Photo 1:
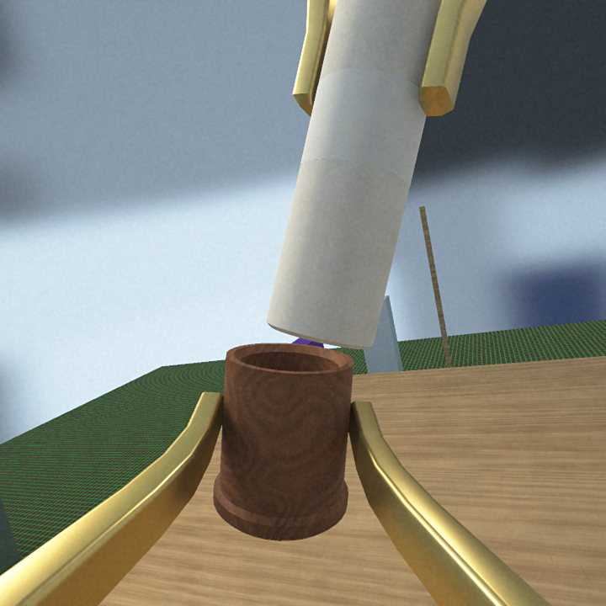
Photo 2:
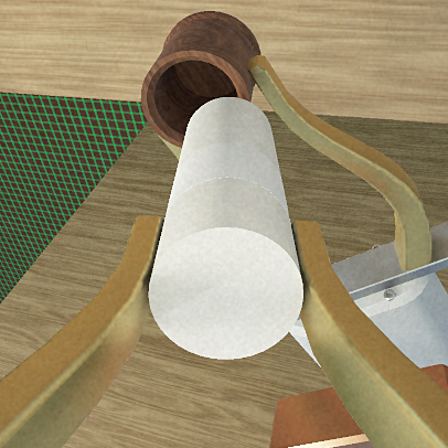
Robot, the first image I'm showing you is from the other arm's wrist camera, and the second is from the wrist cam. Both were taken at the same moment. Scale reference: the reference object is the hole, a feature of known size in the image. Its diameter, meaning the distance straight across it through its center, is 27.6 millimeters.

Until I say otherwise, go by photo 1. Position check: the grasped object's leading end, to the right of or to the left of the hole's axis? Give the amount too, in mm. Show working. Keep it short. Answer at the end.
Tip at x=318, y=336, hole at x=290, y=356
Gap along the axis ≈ 8.3 mm
Pushed straight in, it lands at x=315, y=369
Its miss has a component of 26.3 px to the right
Scale that way ≈ 3.78 px/mm
Offset = 26.3 / 3.78 = 7.0 mm
Final answer: 7.0 mm right
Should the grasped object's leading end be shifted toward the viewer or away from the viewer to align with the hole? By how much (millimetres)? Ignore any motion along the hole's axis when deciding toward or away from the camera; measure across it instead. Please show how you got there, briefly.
Photo 1: tip at x=318, y=336, hole at x=290, y=356
Photo 2: tip at x=229, y=137, hole at x=195, y=102
Let g be the gap along the axis, d the offset away from photo 1's camera, and s the offset to the right in photo 1
s ≈ 6.9 mm
In photo 1 it looks 5.2 mm out along the axis: 0.97 g + 0.23 d - 0.01 s = 5.2
In photo 2 it looks 13.9 mm across the axis (right is positive): -0.76 d + 0.65 s = 13.9
Solving: g = 8.4 mm, d = -12.4 mm
Final answer: 12.4 mm away
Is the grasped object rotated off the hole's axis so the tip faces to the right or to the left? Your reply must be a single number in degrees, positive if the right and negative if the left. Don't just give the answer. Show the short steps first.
Tip at x=318, y=336
50 mm back along its center line: x=363, y=137
If it were straight, that would be at x=333, y=127
The difference has a component of 31.3 px to the right
At about 4.18 px/mm, that's 31.3 / 4.18 = 7.5 mm
Its tail end leans asin(7.5 / 50) = 9° that way, so its tip points to the left
Final answer: -9
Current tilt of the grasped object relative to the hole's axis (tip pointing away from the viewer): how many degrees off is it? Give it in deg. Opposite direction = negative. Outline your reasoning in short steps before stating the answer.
If it were straight, the grasped object would be seen about 80° from end-on
It's seen about 84° from end-on
Its tail end leans 84 - 80 = 4° away from the viewer, so its tip points toward the viewer
Final answer: -4
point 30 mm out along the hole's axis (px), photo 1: x=297, y=248
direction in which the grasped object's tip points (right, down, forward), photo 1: [-0.22, 0.98, 0.03]
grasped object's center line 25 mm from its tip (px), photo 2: x=228, y=170
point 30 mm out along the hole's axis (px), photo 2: x=177, y=148
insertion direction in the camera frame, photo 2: [0.09, -0.42, 0.90]
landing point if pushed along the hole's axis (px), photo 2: x=231, y=125
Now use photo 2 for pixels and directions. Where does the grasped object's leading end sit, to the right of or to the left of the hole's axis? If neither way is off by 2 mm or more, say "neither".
right
